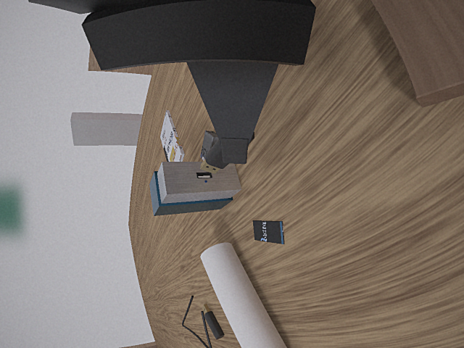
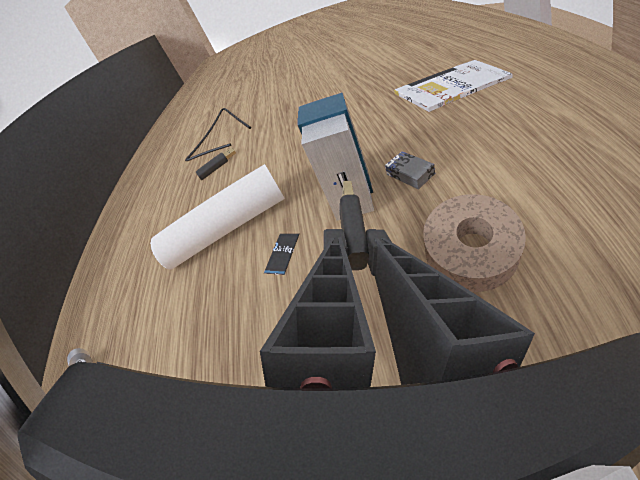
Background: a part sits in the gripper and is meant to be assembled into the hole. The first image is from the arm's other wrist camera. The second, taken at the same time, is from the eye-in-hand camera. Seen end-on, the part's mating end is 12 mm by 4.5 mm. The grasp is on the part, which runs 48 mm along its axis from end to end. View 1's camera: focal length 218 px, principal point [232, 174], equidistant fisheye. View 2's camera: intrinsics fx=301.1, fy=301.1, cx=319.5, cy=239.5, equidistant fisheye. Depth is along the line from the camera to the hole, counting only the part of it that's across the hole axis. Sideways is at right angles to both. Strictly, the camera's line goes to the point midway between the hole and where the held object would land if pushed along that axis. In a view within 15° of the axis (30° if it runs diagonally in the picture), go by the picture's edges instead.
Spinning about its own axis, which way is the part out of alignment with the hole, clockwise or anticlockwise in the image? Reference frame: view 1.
It's out clockwise.
